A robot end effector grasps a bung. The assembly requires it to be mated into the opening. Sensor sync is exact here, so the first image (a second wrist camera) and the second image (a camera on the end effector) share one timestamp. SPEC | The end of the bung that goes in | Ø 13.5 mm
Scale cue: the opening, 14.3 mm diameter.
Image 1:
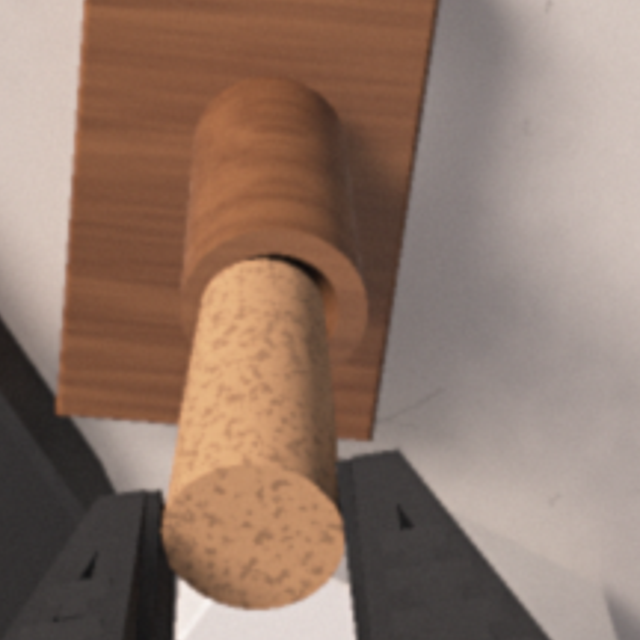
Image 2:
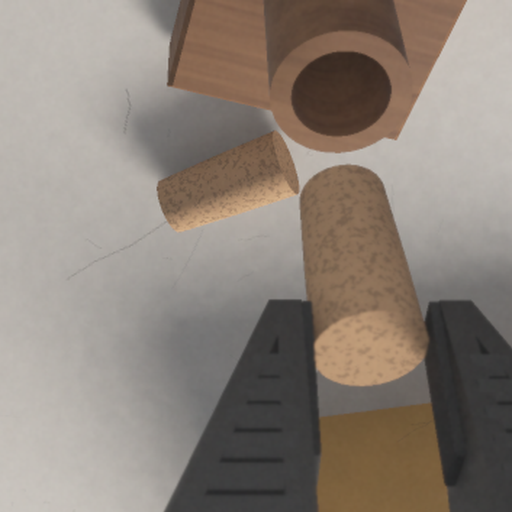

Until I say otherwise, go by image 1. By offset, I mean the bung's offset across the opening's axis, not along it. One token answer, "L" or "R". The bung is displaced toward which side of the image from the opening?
L

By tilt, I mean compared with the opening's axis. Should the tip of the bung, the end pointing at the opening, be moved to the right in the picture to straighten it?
No

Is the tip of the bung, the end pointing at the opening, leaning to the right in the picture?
Yes

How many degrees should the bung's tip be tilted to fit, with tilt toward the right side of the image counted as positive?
-2°

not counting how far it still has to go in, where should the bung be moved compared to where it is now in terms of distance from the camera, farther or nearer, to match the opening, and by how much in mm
farther, 8.6 mm
